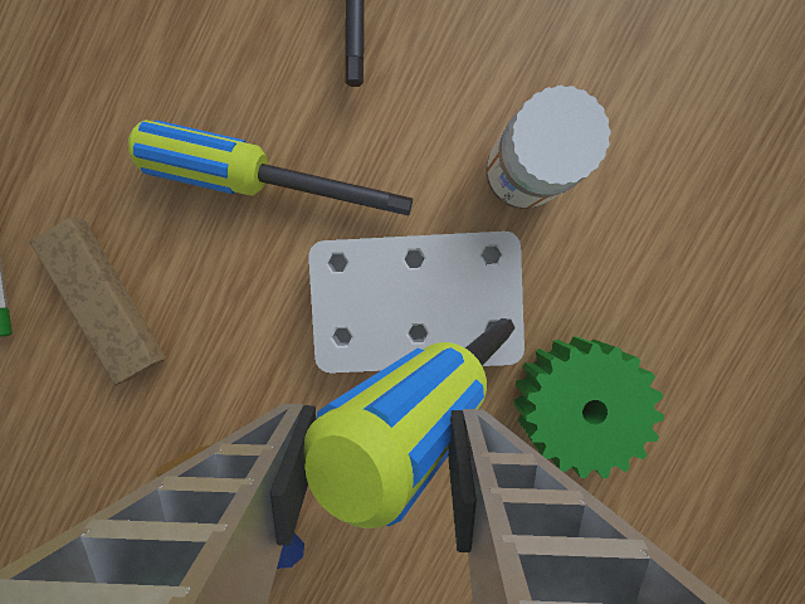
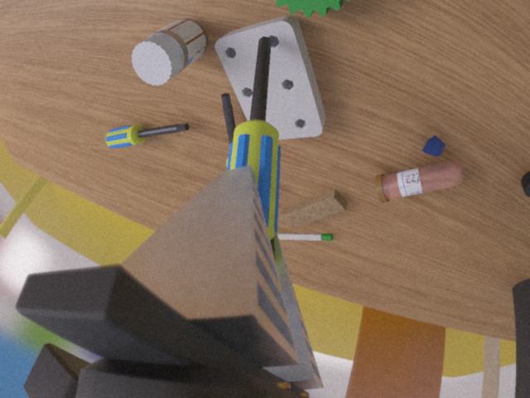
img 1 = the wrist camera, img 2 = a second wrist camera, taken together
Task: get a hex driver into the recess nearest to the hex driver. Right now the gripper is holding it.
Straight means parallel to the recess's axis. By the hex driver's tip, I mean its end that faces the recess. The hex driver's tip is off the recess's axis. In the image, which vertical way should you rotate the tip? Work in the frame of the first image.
Down

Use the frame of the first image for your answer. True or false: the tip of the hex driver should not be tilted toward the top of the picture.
True

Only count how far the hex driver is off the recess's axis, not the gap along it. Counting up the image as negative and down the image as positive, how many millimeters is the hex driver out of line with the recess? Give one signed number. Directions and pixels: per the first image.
-2 mm

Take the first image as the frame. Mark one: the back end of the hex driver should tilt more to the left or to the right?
right

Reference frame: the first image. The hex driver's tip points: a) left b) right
b

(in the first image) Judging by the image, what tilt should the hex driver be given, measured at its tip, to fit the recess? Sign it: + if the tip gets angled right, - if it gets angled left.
-24.2°

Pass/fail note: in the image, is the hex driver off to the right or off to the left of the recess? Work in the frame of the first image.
Off to the right
